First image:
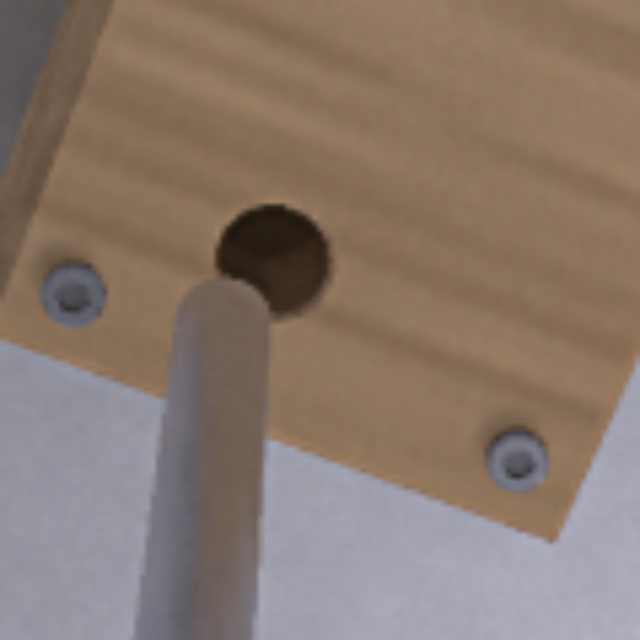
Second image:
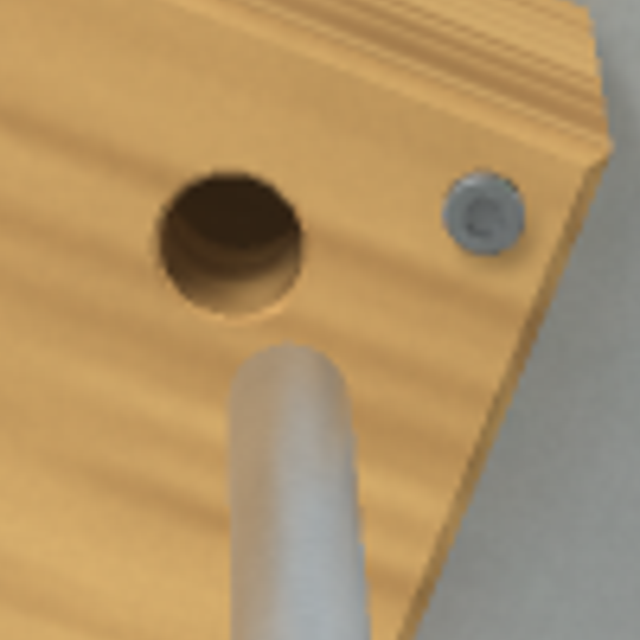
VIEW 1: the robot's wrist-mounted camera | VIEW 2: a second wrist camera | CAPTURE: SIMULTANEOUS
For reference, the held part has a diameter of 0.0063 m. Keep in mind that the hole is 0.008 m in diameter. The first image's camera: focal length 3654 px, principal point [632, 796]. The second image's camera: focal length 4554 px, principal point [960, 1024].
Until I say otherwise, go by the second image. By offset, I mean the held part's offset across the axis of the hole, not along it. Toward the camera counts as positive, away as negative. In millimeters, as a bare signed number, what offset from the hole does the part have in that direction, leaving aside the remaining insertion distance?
-1.8

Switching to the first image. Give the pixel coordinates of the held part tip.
[223, 323]

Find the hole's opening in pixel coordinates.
[272, 261]

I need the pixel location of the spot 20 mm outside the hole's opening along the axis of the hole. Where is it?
[279, 350]

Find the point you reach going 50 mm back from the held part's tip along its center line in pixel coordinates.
[196, 616]

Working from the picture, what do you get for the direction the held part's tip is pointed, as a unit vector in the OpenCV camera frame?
[-0.07, -0.42, 0.90]

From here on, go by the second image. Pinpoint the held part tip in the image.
[289, 402]

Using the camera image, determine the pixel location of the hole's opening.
[232, 248]

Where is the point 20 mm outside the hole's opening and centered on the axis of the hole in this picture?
[218, 353]

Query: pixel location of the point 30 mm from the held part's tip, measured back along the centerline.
[298, 600]

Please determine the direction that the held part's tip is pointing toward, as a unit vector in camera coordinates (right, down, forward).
[-0.15, -0.42, 0.89]

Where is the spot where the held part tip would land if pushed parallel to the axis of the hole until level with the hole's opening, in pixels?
[298, 287]

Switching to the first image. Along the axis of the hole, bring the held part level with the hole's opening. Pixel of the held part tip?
[221, 230]
